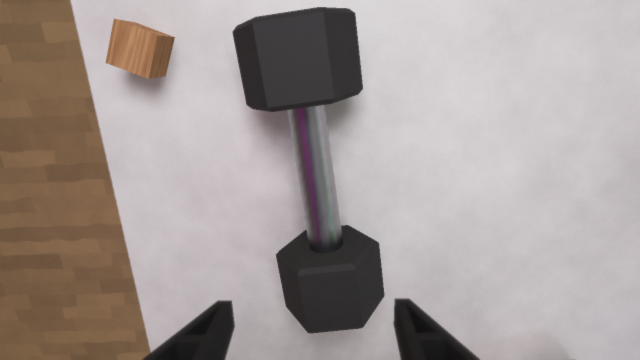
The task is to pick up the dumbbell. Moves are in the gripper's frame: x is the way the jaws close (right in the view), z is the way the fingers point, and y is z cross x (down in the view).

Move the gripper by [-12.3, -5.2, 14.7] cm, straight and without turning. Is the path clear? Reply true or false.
true
